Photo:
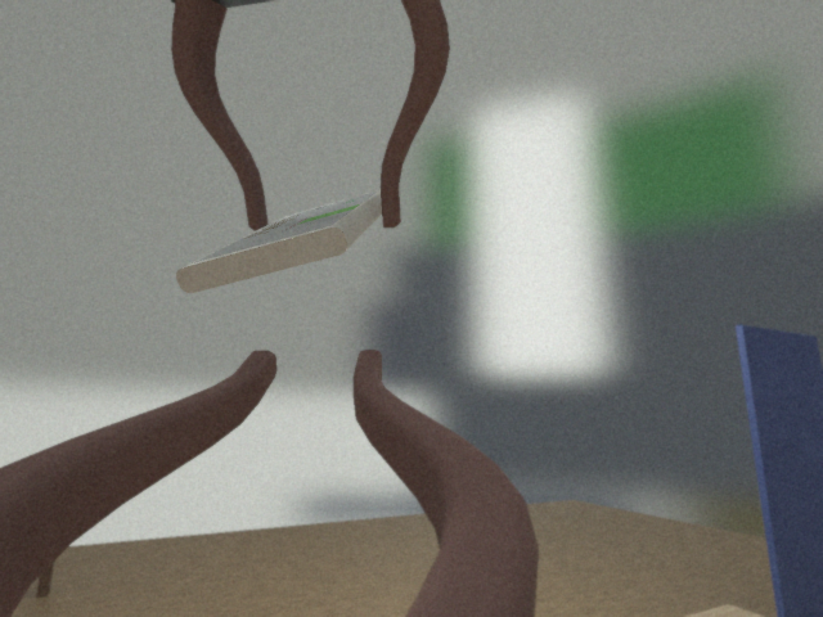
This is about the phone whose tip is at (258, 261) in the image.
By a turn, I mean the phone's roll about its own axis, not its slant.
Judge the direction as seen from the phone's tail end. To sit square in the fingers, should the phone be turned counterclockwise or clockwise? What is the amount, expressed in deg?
counterclockwise, 12°
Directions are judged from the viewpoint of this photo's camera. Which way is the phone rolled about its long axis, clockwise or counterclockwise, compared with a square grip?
counterclockwise
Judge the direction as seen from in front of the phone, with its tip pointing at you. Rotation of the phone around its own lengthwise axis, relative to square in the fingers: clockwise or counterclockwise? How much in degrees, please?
counterclockwise, 12°
